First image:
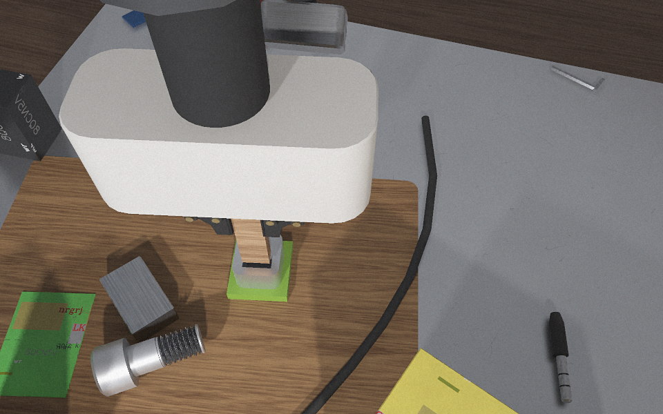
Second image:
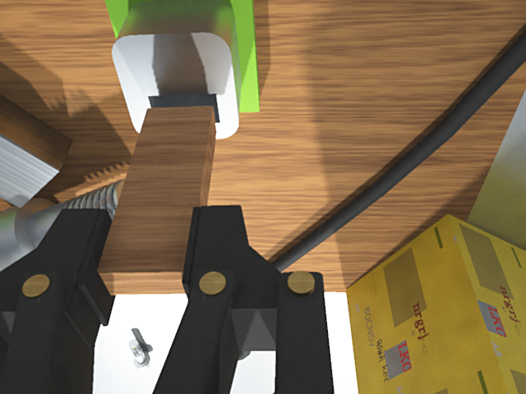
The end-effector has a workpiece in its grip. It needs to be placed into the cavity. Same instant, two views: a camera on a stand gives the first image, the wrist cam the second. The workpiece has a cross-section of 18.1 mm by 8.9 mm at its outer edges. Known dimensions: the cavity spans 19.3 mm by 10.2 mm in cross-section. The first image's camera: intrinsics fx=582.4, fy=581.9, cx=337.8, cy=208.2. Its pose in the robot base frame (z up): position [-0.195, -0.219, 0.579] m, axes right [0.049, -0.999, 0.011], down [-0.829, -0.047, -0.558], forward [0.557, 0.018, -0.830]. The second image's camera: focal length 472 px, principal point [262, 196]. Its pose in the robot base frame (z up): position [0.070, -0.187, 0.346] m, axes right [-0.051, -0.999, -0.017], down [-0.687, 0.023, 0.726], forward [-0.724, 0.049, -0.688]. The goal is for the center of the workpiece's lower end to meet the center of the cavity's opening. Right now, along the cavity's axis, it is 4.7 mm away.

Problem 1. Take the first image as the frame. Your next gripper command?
It's lined up and straight, so push it straight in.
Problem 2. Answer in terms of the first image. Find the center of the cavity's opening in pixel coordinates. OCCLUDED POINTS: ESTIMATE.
[257, 260]
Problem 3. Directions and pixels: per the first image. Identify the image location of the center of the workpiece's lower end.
[256, 257]
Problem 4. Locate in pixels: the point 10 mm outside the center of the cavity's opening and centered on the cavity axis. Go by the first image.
[255, 253]
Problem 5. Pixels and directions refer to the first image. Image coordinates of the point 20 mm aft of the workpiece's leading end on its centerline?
[253, 241]
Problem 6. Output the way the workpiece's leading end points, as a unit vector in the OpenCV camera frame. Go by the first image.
[-0.01, 0.55, 0.83]
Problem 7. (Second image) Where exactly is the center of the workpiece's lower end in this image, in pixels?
[182, 119]
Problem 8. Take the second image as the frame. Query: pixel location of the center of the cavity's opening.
[184, 109]
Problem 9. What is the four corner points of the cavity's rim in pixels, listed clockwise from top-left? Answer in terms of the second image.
[147, 95], [216, 93], [220, 123], [155, 125]
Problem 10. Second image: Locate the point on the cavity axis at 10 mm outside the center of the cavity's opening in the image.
[180, 131]
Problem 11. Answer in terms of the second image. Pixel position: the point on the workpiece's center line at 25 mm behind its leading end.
[169, 182]
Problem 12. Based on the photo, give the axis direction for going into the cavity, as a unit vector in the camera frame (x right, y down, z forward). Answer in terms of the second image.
[0.02, -0.73, 0.69]
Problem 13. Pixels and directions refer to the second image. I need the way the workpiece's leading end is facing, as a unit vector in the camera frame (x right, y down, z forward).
[0.02, -0.73, 0.68]
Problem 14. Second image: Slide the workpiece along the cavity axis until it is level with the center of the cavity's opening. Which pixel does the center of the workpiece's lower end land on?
[185, 109]
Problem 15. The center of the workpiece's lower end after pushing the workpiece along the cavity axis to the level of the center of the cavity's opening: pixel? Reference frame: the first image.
[257, 260]
